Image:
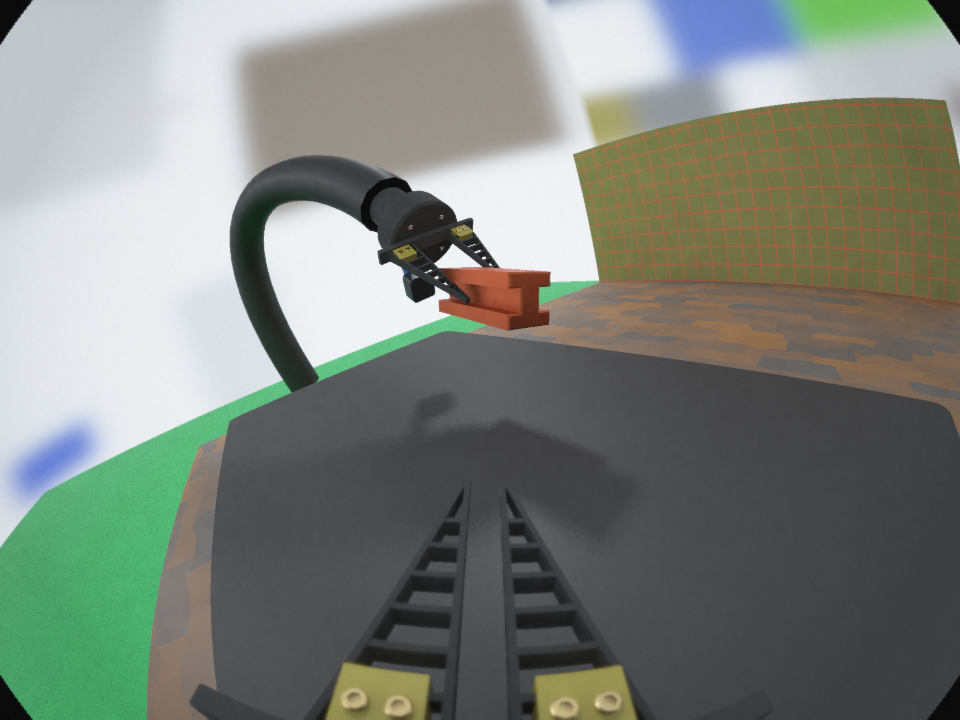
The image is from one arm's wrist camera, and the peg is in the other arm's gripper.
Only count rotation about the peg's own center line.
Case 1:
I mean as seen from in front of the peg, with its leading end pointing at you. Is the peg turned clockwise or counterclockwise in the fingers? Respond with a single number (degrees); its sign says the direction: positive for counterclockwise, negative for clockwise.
-18
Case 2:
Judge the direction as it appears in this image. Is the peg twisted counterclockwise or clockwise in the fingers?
Clockwise
